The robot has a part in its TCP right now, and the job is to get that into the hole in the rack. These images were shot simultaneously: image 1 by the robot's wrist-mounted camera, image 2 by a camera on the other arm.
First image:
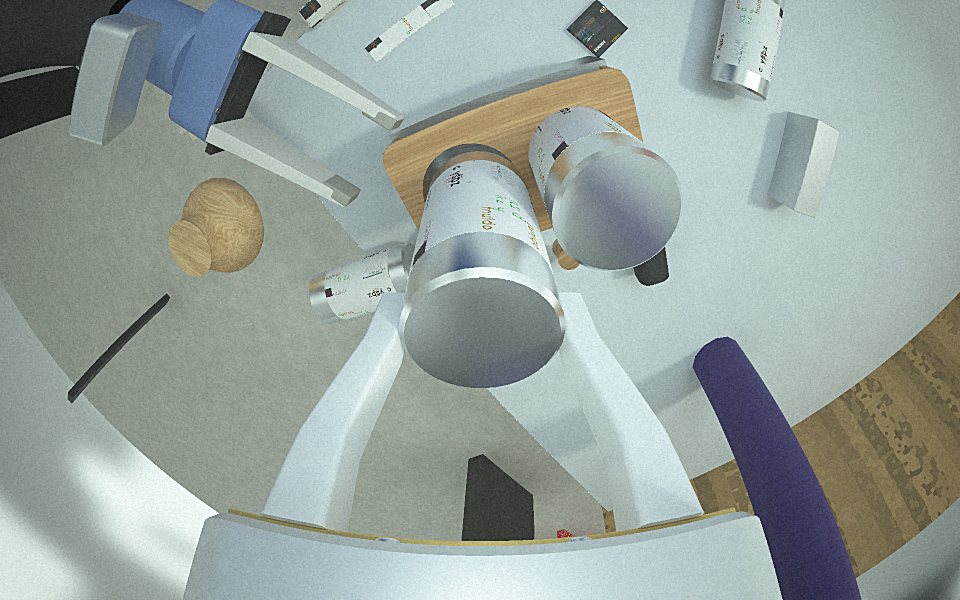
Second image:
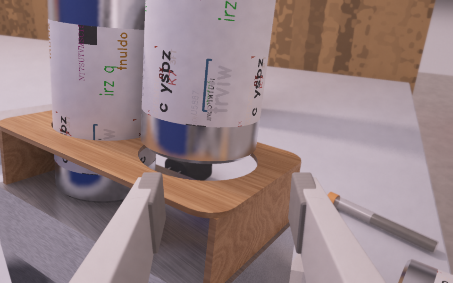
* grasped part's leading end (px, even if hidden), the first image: [477, 196]
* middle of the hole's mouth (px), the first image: [471, 190]
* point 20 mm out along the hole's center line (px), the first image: [470, 205]
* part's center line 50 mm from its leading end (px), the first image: [479, 241]
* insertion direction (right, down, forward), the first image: [0.00, -0.63, 0.78]
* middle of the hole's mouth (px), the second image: [198, 155]
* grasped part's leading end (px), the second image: [198, 144]
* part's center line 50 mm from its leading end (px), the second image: [207, 37]
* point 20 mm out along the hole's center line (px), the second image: [202, 114]
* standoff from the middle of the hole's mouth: 4.1 mm
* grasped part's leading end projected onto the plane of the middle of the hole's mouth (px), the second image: [198, 152]
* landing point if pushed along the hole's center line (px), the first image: [477, 193]
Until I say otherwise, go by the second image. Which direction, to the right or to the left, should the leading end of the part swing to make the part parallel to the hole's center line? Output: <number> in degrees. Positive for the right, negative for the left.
0
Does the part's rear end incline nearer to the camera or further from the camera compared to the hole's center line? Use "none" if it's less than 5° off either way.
none
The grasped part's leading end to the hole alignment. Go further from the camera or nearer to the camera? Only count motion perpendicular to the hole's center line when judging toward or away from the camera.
nearer
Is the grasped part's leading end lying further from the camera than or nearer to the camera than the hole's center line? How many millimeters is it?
further, 4.0 mm
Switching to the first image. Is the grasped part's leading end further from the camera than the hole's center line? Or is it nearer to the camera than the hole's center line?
further
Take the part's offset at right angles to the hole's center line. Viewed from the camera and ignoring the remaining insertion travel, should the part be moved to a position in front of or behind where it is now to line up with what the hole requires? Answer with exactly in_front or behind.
in_front
